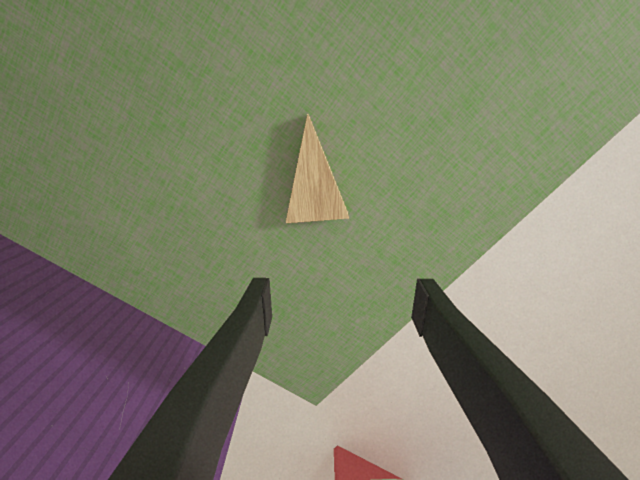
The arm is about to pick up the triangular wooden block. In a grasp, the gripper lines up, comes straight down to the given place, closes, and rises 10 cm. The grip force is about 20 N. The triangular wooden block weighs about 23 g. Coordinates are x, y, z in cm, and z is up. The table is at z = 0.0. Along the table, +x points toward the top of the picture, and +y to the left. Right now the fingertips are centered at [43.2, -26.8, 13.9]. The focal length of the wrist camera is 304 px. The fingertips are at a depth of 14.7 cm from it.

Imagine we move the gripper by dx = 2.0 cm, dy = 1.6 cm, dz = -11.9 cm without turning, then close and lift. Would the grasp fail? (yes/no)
yes
